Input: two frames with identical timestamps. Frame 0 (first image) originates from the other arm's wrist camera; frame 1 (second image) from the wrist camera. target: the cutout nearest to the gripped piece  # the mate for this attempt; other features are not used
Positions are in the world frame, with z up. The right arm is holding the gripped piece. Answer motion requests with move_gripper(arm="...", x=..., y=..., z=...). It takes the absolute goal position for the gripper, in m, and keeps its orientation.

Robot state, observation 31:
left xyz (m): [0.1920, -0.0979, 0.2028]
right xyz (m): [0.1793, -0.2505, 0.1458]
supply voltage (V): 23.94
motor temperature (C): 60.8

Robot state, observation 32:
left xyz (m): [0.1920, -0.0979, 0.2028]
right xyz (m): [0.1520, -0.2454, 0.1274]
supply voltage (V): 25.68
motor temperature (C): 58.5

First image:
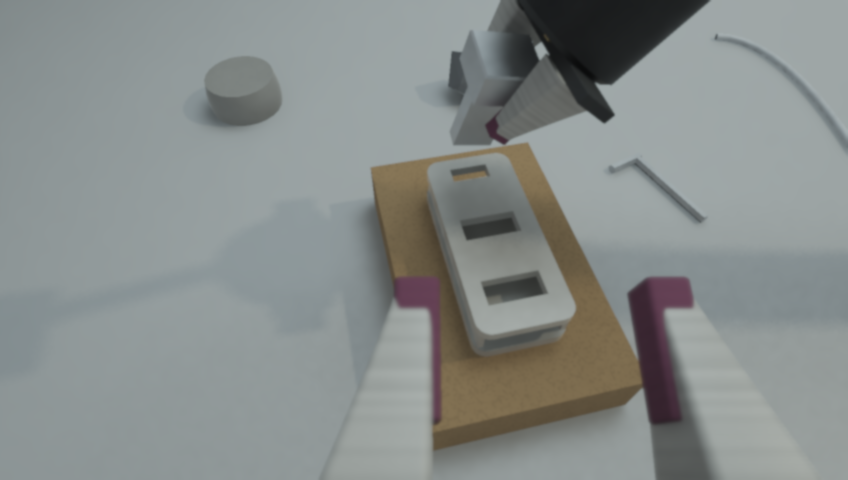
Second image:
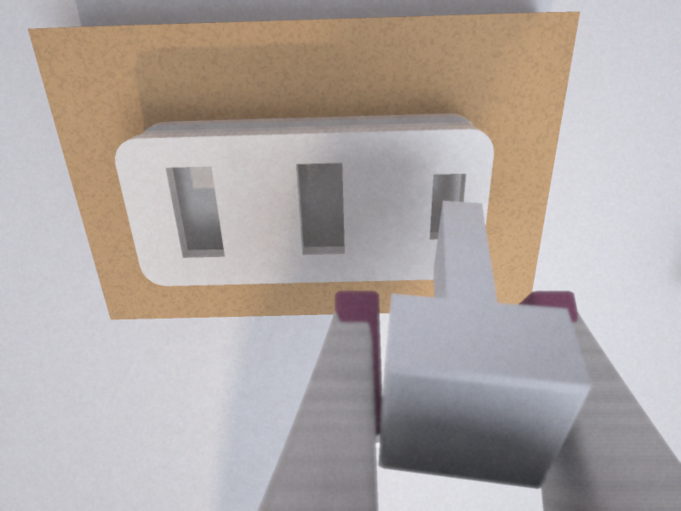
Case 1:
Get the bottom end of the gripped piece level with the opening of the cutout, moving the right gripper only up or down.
move_gripper(arm="right", x=0.1520, y=-0.2454, z=0.0939)

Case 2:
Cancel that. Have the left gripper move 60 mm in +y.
move_gripper(arm="left", x=0.1920, y=-0.0379, z=0.2028)
